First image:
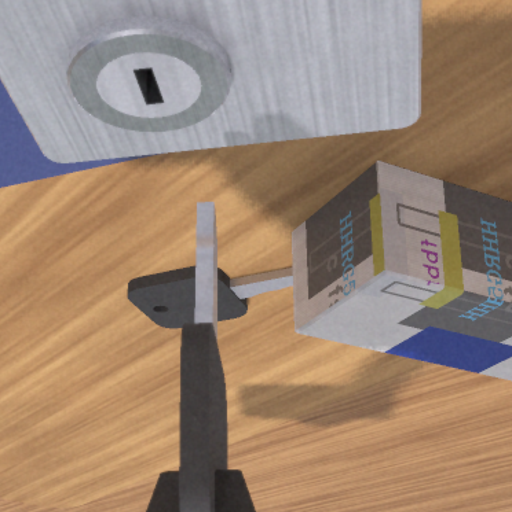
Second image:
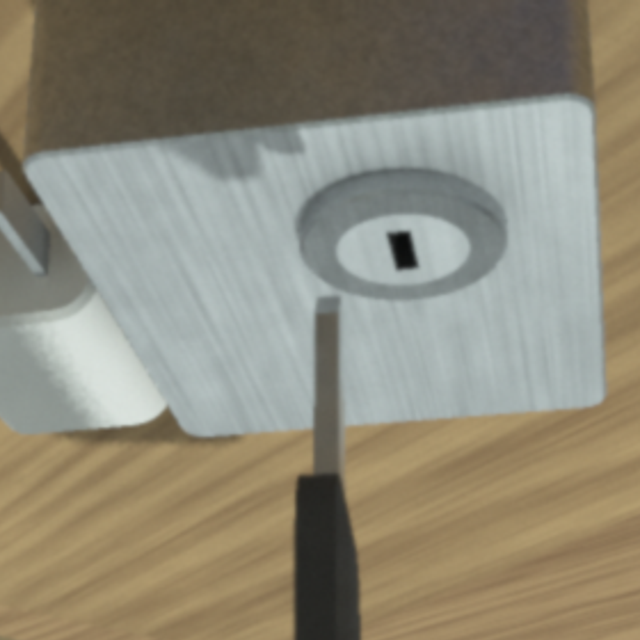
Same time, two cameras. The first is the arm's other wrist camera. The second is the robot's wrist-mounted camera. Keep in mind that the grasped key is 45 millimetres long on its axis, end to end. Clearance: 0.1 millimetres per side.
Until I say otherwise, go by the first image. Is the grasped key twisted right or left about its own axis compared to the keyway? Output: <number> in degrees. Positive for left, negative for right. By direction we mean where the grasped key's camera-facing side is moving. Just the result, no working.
-5
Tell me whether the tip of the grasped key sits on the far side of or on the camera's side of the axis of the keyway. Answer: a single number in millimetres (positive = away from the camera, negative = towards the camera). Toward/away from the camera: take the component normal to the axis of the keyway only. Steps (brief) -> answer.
The first image: tip at (206, 206), keyway at (148, 86)
The second image: tip at (330, 302), keyway at (403, 250)
Let g be the gap along the axis, d the offset away from the first image's camera, and s the offset to the right in the first image
s ≈ 7.4 mm
In the first image it looks 14.6 mm out along the axis: 0.8 g + 0.6 d - 0.02 s = 14.6
In the second image it looks 4.3 mm out along the axis: 0.85 g - 0.52 d - 0.05 s = 4.3
Solving: g = 11.3 mm, d = 9.5 mm
=> 9.5
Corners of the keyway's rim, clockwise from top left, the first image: (132, 69), (151, 67), (164, 102), (146, 104)
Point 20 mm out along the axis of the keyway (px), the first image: (145, 228)
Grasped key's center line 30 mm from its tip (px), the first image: (206, 426)
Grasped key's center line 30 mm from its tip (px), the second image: (330, 621)
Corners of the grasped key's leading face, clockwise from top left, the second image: (317, 296), (341, 295), (343, 307), (319, 308)
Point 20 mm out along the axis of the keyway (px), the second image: (406, 437)
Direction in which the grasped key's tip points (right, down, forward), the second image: [0.01, -0.93, 0.36]
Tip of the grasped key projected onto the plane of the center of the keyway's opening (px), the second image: (330, 194)
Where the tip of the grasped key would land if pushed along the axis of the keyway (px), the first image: (206, 132)
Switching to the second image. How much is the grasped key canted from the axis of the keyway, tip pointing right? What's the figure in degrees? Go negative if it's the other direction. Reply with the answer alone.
0
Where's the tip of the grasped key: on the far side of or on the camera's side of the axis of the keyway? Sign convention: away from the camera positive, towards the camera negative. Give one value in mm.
-10.0
